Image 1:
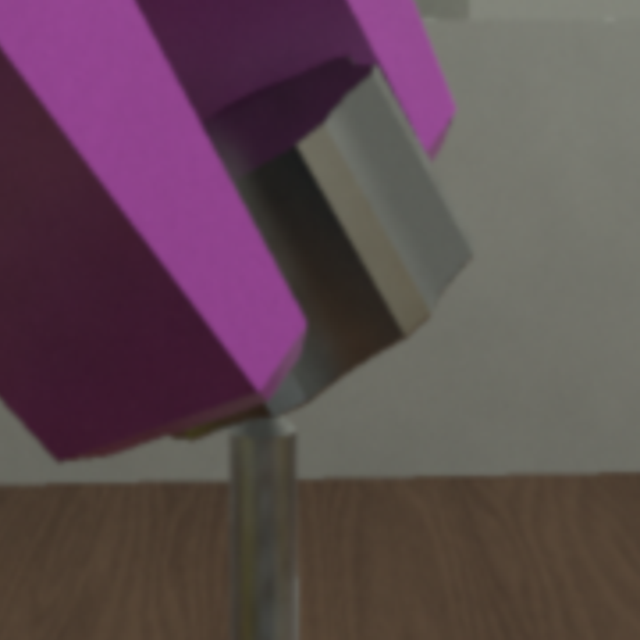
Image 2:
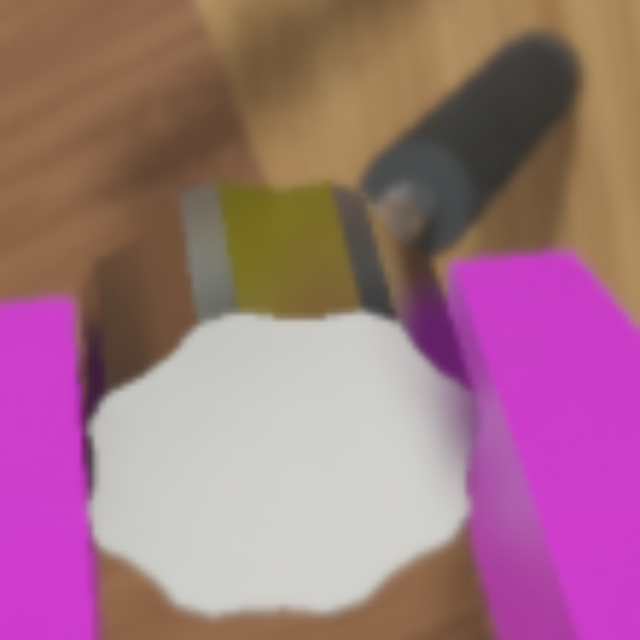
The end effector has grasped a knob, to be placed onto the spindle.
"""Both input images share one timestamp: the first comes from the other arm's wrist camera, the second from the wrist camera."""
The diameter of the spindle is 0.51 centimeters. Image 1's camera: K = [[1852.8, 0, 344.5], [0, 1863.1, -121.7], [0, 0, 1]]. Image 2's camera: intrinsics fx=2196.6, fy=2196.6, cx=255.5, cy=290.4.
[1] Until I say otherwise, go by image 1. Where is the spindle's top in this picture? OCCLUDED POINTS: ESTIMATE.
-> (262, 414)

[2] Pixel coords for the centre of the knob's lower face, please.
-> (316, 329)

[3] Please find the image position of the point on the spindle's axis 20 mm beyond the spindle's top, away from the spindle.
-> (260, 146)

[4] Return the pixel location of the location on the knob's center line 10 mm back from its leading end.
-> (248, 211)

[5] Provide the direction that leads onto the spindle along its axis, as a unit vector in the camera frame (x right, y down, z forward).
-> [0.01, 1.00, -0.07]

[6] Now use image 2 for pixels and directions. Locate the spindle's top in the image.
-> (237, 383)

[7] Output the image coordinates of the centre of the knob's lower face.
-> (258, 330)

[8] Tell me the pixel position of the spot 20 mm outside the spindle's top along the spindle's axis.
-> (151, 472)

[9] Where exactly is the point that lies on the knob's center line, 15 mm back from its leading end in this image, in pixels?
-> (283, 469)

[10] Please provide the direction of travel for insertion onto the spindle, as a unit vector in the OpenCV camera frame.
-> [0.28, -0.25, 0.93]

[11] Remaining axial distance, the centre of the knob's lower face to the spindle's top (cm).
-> 0.73 cm

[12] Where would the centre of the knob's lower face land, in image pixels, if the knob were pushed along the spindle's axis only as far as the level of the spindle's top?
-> (285, 303)

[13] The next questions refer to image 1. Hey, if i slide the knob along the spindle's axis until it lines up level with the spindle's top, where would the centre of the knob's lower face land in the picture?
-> (317, 432)

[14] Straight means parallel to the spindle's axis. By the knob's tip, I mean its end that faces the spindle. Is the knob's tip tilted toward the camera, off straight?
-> No.

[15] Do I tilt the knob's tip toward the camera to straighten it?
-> Yes.

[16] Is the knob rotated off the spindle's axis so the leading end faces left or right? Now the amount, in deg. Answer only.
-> Right, 29°

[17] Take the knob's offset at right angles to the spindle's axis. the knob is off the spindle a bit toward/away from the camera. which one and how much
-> toward, 6.3 mm

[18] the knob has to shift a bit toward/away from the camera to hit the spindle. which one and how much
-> away, 6.3 mm

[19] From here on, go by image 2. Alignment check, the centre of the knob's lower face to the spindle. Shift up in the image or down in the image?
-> Down

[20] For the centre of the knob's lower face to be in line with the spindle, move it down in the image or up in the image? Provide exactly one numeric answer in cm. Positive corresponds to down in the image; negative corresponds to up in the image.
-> 0.65
